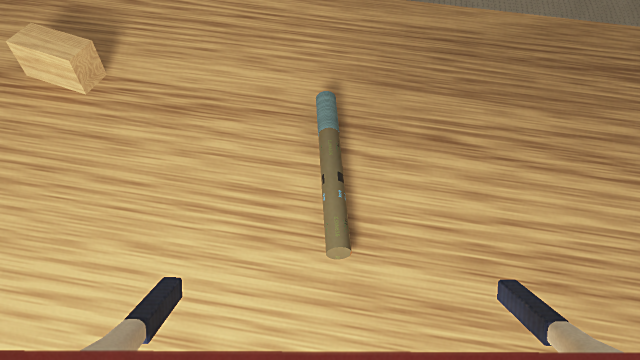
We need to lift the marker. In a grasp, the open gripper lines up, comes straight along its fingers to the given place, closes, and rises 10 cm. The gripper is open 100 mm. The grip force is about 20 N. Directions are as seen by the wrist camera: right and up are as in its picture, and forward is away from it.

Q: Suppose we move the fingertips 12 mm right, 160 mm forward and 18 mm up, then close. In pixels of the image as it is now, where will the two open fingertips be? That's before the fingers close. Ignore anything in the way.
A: (272, 203) and (422, 205)

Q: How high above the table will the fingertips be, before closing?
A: 10 mm

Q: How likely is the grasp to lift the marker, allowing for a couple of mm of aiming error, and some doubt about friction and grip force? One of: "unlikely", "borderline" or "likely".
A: borderline

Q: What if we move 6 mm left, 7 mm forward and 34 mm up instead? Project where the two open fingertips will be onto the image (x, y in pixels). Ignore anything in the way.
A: (170, 178) and (471, 182)

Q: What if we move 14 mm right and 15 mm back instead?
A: (217, 300) and (567, 302)
